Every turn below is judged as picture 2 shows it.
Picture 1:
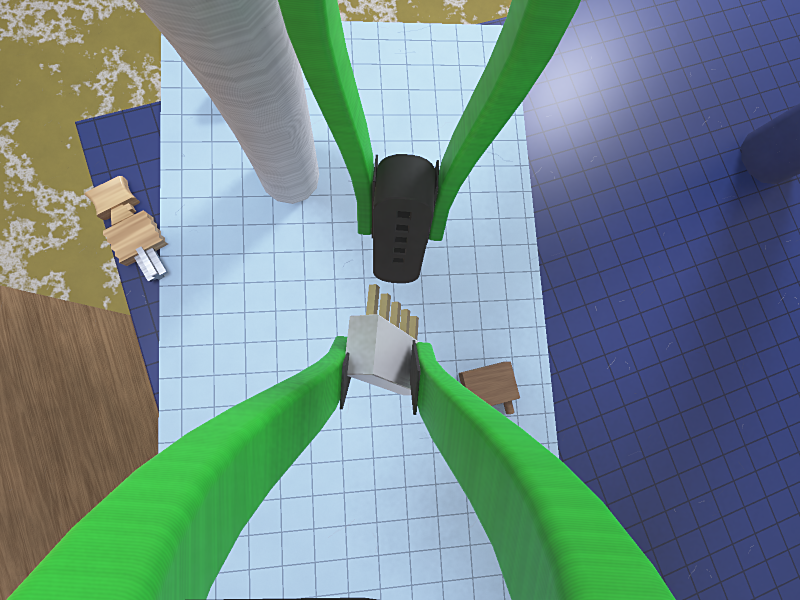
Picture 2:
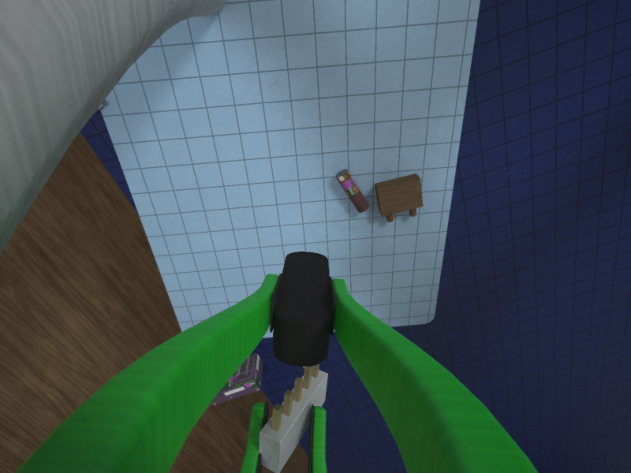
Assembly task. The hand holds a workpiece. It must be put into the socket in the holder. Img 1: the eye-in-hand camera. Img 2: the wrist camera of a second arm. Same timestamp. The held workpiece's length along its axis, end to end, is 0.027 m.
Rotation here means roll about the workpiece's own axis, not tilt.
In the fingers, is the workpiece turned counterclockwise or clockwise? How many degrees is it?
Clockwise, 26°

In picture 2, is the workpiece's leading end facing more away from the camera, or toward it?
Toward
